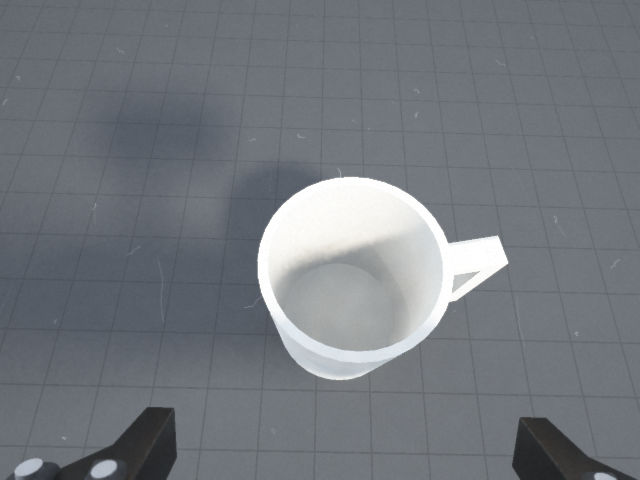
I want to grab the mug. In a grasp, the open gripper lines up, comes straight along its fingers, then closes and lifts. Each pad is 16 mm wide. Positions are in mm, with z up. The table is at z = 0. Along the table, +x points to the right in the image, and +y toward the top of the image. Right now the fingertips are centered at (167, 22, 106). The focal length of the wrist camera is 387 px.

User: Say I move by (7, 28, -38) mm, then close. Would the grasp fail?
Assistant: Yes

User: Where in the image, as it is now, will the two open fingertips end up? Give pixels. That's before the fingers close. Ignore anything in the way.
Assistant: (236, 345) and (471, 352)
